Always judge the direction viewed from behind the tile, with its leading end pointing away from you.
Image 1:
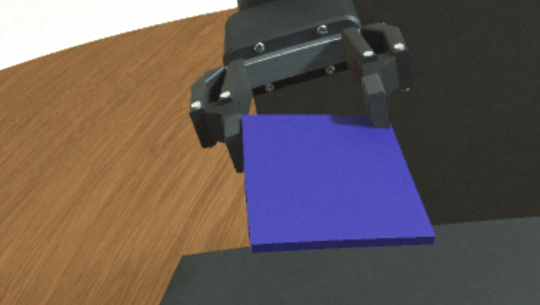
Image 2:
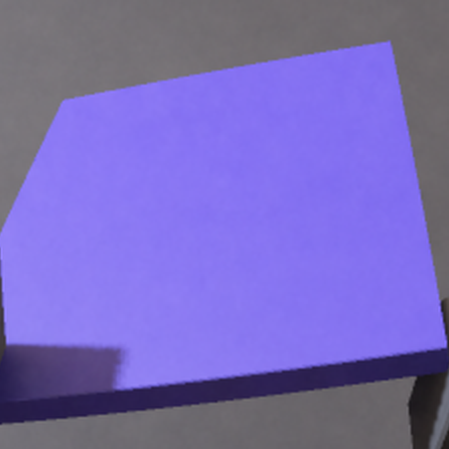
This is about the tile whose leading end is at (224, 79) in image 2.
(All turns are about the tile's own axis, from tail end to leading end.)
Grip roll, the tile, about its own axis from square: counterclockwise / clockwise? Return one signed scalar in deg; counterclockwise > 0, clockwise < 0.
19.3
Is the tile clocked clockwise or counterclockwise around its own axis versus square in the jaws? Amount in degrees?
counterclockwise, 19.3°
